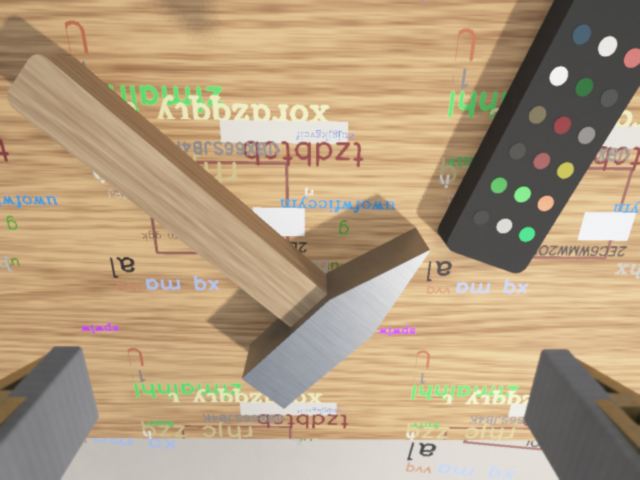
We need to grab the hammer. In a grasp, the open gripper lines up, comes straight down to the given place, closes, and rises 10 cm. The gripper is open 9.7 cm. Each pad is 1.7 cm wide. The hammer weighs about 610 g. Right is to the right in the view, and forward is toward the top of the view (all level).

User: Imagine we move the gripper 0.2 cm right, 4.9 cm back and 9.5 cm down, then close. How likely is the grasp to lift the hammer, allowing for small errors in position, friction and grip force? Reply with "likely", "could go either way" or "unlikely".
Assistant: could go either way

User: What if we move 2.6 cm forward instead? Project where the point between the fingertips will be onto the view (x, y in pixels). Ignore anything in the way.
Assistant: (312, 281)

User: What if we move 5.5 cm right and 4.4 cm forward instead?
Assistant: (614, 188)
